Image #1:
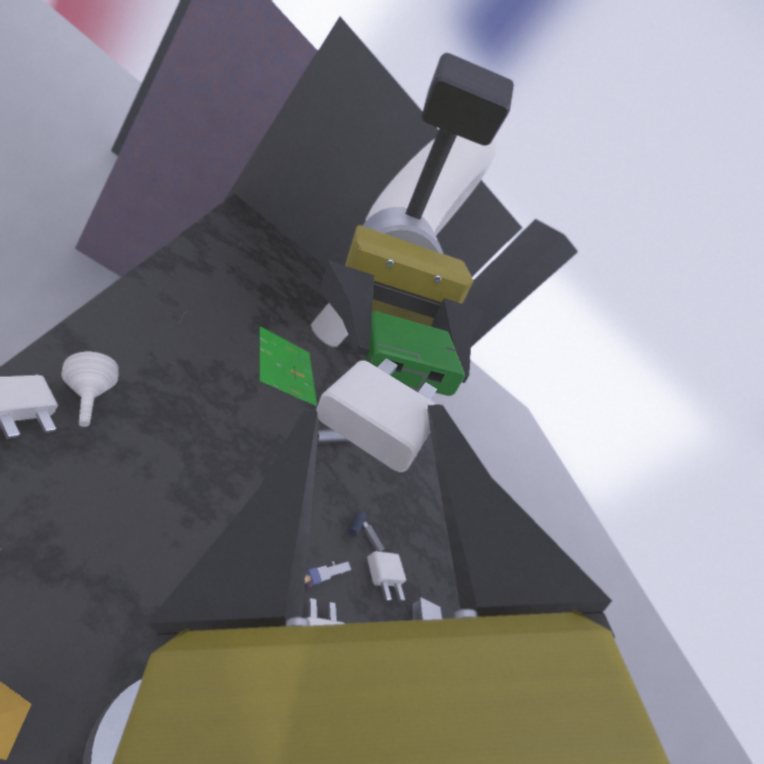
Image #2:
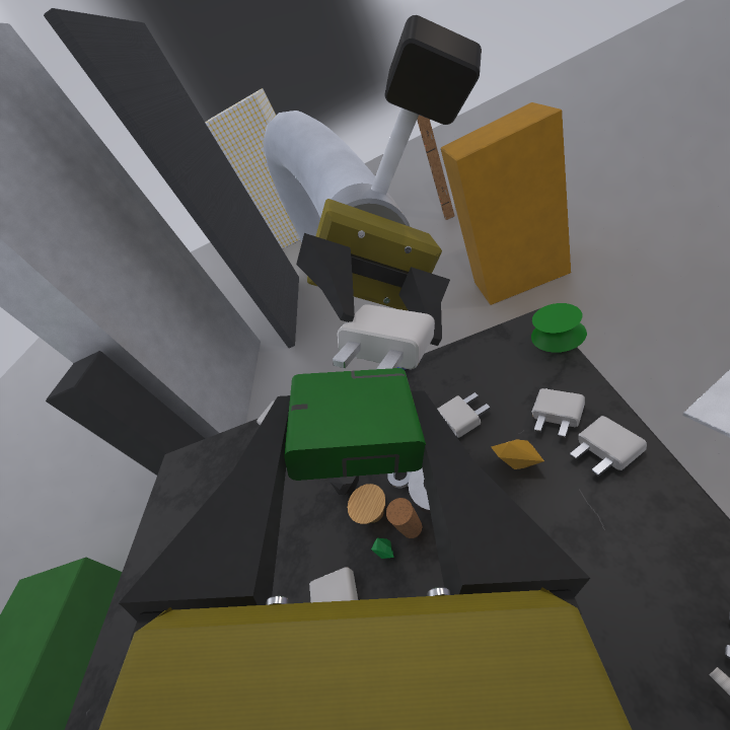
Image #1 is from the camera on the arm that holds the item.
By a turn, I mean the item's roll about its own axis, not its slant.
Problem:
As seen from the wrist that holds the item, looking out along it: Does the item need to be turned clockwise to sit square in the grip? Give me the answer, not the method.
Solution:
no
